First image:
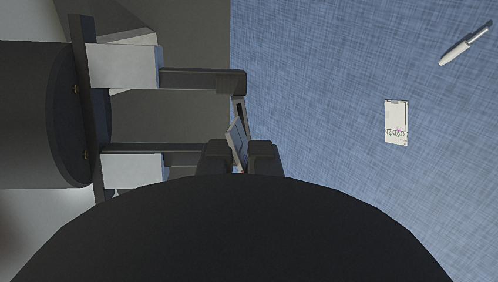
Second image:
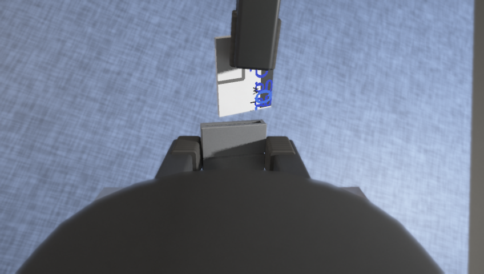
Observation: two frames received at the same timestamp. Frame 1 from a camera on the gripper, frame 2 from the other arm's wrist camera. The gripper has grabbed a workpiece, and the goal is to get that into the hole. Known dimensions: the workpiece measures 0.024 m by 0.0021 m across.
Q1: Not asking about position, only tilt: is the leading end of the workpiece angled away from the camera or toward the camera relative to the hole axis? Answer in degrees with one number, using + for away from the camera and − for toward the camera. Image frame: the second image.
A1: 11
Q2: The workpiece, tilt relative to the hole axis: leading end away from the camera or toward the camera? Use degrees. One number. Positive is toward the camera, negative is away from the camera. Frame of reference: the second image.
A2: -11
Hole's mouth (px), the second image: [233, 123]
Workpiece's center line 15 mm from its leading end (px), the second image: [245, 78]
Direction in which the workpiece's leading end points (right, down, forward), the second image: [0.00, 0.83, 0.56]
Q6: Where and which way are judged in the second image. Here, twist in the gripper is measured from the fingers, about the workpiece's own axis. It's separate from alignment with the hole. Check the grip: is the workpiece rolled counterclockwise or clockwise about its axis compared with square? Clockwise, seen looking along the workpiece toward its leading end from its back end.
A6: Counterclockwise
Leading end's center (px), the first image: [244, 138]
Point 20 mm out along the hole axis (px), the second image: [233, 77]
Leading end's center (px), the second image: [245, 111]
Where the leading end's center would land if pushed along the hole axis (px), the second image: [244, 122]
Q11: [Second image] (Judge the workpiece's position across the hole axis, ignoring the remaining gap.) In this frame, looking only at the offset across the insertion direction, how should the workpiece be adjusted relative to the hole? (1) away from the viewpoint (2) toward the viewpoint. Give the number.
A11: 2
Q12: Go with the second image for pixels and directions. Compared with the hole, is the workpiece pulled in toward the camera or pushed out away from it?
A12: Pushed out
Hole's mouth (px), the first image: [242, 126]
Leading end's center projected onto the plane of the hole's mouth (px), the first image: [244, 134]
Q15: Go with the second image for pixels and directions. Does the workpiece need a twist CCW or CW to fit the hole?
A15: It needs a 10° twist CW.
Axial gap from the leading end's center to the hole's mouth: 5 mm
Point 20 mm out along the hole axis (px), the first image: [245, 137]
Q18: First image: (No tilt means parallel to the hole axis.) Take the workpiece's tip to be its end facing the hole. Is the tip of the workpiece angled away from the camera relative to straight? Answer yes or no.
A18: yes
